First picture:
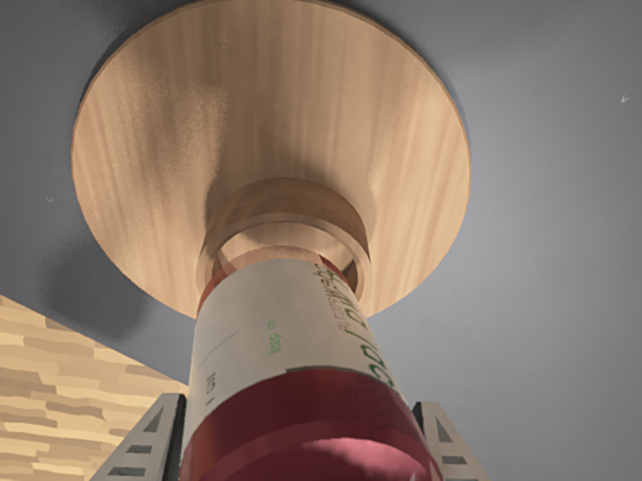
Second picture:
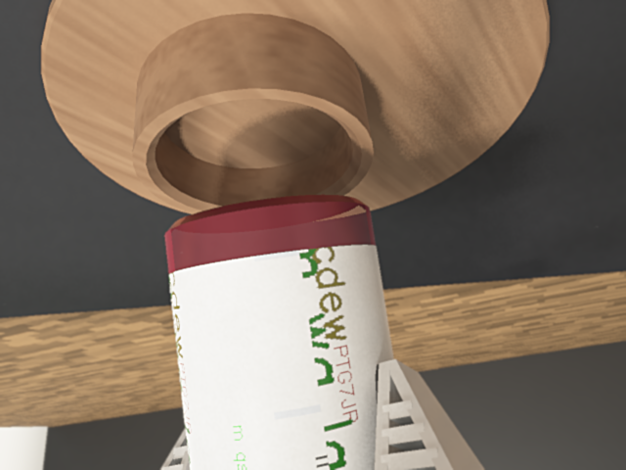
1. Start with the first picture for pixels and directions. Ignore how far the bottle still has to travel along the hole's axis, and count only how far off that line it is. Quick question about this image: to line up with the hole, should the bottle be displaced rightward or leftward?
It should be displaced rightward.

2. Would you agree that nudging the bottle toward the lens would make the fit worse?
Yes

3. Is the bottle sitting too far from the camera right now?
No

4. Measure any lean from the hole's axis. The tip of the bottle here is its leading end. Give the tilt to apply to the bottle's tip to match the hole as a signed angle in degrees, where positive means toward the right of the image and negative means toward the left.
+8°

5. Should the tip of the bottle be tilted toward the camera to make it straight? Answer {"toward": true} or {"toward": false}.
{"toward": true}

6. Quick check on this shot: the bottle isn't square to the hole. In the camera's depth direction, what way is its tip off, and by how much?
Away from the camera, 16°

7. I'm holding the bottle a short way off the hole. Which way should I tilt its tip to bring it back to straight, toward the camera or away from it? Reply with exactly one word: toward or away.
toward
